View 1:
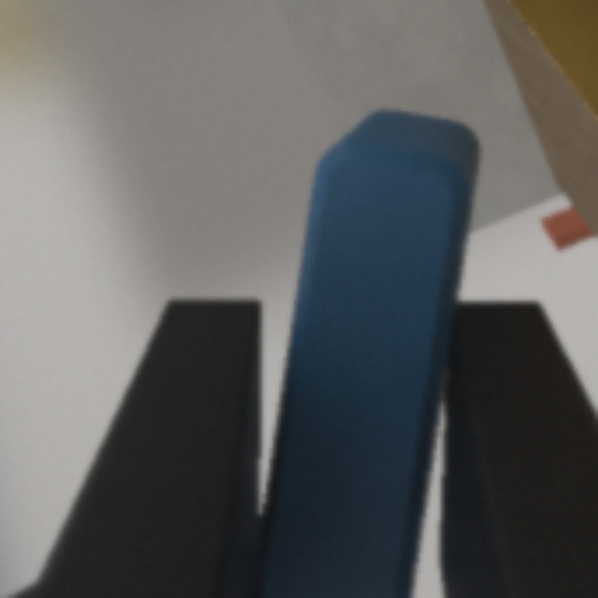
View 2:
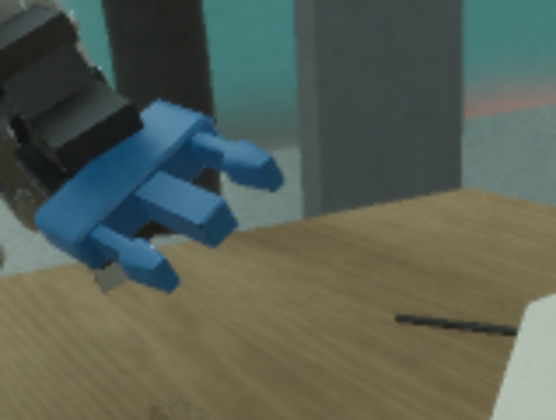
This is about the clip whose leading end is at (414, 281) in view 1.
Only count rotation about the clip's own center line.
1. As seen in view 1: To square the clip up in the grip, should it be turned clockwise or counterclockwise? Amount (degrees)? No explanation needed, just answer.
8 degrees counterclockwise

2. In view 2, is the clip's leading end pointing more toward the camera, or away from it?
Toward

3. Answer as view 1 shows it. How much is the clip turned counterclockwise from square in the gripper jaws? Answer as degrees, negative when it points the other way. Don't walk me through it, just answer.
-8

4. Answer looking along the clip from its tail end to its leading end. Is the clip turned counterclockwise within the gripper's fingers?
No
